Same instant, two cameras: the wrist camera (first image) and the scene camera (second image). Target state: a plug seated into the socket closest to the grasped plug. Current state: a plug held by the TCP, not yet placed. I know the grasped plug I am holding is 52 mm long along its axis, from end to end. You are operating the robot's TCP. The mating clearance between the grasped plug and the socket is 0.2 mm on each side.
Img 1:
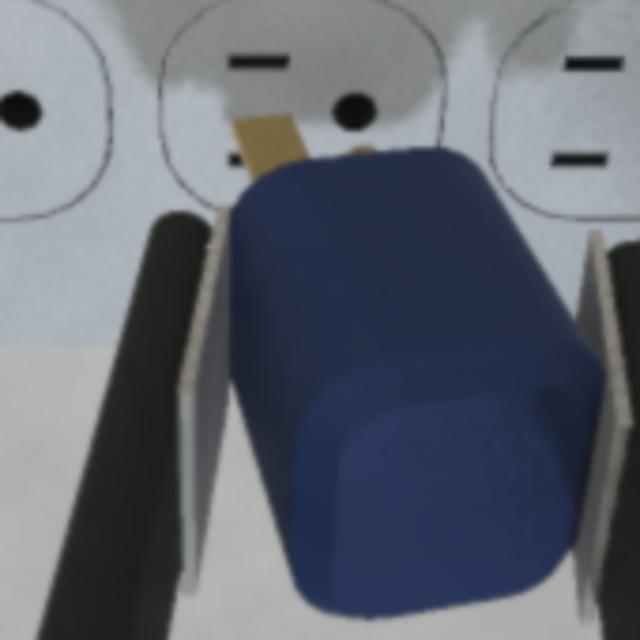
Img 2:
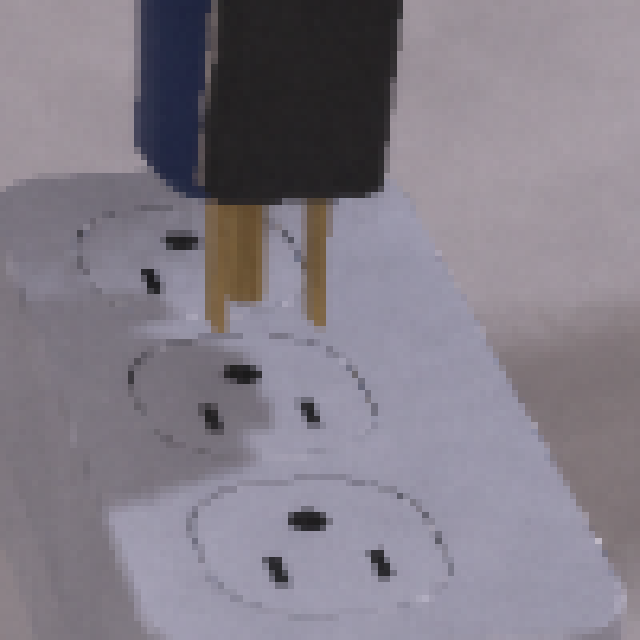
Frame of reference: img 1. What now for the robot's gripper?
Swing the plug's back end 11 deg left, pivoting on its tip. Then push it straight in.
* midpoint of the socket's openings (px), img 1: (303, 112)
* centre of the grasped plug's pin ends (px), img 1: (306, 167)
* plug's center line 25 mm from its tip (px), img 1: (369, 308)
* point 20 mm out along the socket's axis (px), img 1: (311, 210)
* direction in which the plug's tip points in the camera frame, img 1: [-0.25, -0.55, 0.80]
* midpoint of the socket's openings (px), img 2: (251, 395)
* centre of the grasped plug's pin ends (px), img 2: (255, 313)
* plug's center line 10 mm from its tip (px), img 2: (257, 236)
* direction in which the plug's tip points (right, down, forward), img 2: [-0.02, 0.98, 0.22]
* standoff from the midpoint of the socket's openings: 11.9 mm
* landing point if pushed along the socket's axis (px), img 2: (250, 396)
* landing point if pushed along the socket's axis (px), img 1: (301, 110)
